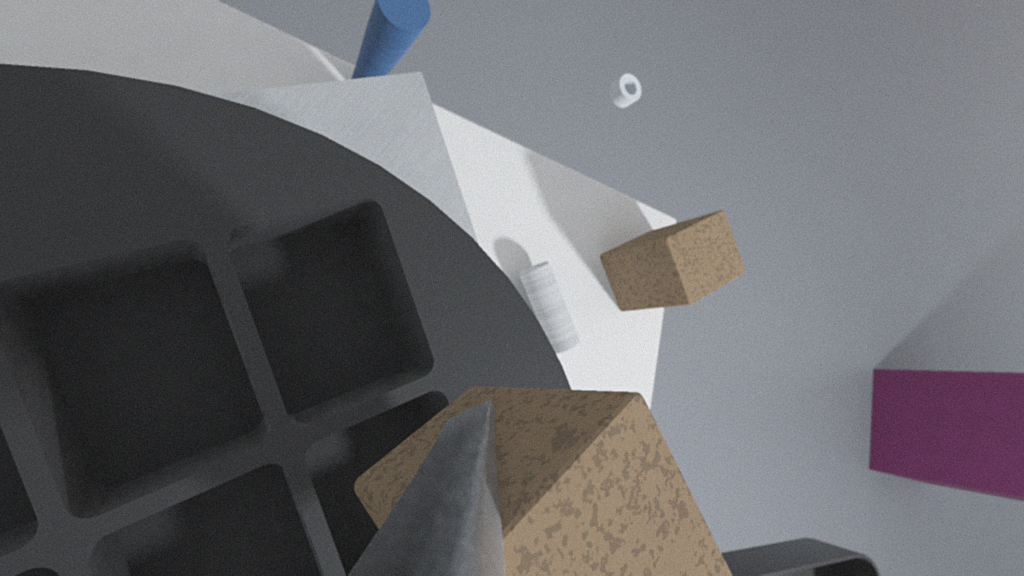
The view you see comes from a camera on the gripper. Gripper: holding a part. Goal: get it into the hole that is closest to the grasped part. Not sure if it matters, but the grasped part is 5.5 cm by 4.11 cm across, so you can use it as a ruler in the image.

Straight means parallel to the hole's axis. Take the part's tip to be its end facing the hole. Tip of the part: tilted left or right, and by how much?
Left by 6°

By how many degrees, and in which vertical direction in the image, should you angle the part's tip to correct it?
2° up

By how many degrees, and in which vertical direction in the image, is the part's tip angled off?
2° down

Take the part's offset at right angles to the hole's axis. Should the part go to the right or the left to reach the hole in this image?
The left

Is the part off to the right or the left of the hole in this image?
The right

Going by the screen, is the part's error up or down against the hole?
The error is up on the screen.

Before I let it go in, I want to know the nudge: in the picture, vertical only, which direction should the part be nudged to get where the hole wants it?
Down

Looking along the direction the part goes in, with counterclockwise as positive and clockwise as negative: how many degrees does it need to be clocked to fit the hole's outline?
-12°

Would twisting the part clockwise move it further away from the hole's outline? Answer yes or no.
No

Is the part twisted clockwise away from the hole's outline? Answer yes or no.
No
